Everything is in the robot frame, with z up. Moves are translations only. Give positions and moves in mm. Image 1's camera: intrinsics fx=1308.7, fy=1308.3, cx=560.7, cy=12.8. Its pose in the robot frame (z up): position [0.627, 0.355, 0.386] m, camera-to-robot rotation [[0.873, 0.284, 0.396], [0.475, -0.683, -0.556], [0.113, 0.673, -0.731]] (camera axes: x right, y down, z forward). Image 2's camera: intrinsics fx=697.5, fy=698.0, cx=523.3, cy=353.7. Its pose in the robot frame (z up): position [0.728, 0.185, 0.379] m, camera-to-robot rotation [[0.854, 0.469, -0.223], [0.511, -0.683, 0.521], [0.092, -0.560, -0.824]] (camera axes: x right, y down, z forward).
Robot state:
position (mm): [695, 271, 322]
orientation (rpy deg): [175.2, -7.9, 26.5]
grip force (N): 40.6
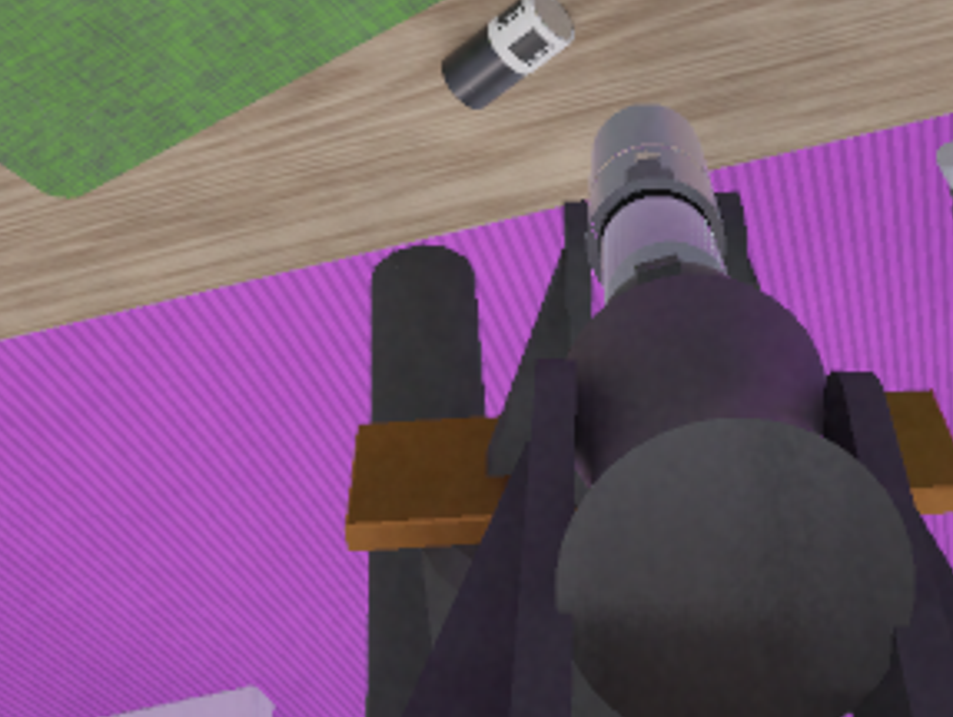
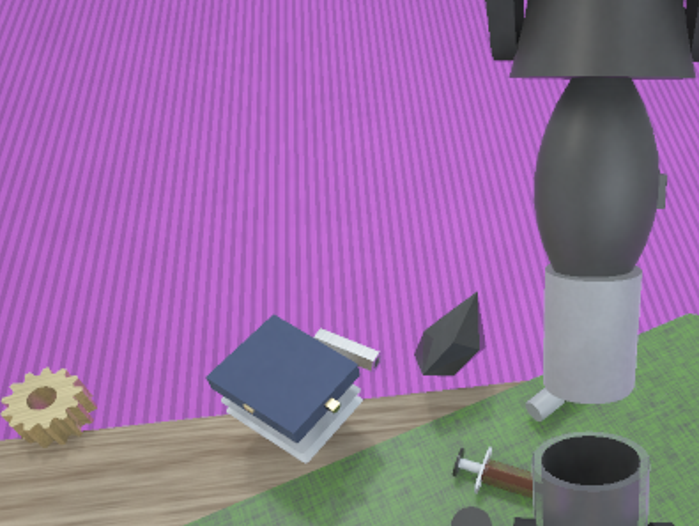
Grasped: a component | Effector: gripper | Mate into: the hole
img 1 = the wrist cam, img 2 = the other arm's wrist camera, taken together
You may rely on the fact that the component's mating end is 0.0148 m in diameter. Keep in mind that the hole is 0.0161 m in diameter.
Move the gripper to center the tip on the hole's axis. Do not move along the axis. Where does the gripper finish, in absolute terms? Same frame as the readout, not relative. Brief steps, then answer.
Now at [695, 271, 322]
Move by [1, -2, 2]
x: 695 + 1 = 696
y: 271 - 2 = 269
z: 322 + 2 = 324
Final answer: [696, 269, 324]
